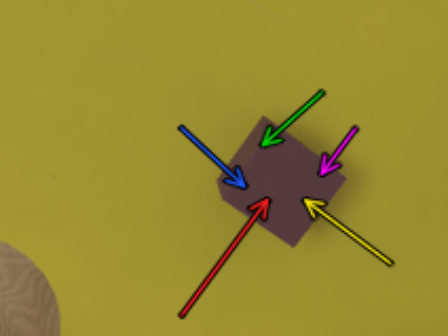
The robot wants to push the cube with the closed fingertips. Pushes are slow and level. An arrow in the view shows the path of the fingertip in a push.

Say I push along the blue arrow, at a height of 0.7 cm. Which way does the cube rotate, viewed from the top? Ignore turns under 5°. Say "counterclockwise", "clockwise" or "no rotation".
counterclockwise
